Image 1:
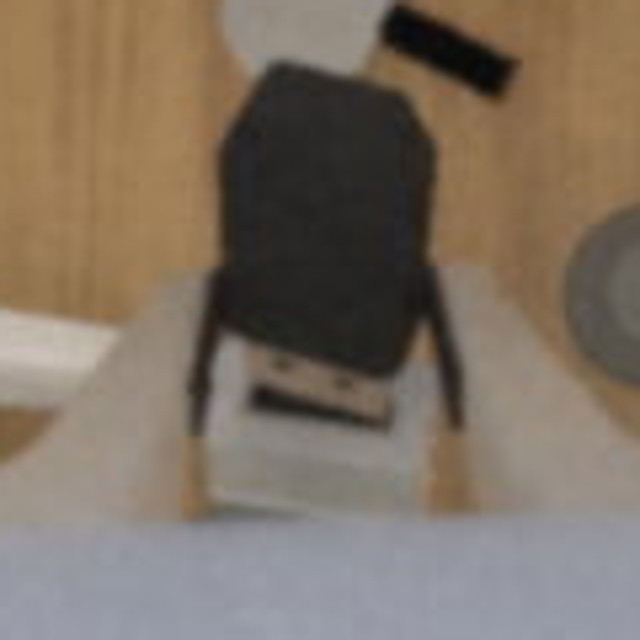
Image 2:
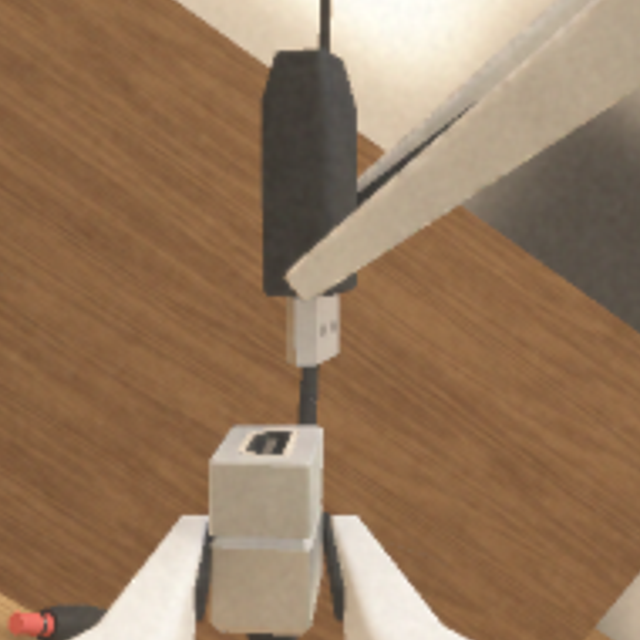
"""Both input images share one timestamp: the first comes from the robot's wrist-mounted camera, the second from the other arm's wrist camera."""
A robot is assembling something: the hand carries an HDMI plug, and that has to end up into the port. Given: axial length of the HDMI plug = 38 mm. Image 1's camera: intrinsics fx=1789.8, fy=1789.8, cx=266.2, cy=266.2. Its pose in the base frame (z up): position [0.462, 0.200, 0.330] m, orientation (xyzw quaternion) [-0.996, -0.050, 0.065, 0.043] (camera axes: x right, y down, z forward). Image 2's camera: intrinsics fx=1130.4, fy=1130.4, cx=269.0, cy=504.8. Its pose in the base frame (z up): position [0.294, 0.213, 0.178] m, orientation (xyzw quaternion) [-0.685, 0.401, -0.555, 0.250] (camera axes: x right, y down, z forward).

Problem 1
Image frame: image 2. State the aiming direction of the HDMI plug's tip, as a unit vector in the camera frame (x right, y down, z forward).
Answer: [0.01, 0.97, 0.24]
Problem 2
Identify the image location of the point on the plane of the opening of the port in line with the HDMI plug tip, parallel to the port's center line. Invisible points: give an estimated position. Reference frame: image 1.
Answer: (323, 446)
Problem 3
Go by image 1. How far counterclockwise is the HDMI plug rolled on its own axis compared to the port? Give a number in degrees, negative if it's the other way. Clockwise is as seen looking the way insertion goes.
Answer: -9
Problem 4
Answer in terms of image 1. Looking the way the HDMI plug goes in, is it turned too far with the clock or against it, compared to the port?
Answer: With it
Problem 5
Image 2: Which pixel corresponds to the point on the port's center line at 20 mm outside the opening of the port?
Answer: (268, 294)
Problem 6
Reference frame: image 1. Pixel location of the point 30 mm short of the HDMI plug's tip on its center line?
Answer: (326, 171)
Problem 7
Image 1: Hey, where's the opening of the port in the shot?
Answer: (321, 399)
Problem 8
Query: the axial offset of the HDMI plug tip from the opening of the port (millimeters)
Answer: 11.1 mm
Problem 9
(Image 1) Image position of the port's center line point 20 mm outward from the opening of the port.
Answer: (317, 277)
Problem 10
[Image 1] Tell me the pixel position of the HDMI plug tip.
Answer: (321, 382)
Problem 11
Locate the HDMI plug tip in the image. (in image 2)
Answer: (311, 360)
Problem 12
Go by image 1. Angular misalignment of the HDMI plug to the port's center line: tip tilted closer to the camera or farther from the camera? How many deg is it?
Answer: 0°
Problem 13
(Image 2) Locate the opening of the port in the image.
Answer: (268, 442)
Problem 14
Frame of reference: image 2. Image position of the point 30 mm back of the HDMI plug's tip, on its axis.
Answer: (310, 125)
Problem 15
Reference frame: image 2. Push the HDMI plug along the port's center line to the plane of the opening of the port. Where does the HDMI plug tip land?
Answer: (311, 441)
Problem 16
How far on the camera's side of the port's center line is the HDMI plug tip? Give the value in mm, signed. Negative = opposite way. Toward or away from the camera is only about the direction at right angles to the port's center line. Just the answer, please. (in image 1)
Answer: 5.9
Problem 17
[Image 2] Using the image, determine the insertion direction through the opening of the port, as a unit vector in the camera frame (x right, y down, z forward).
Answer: [0.00, 0.96, 0.27]
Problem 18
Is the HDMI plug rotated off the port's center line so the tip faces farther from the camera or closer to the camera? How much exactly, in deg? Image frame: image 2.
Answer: closer, 2°
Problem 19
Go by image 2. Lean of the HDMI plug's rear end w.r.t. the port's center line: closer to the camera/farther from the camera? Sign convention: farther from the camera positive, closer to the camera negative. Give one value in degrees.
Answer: 2
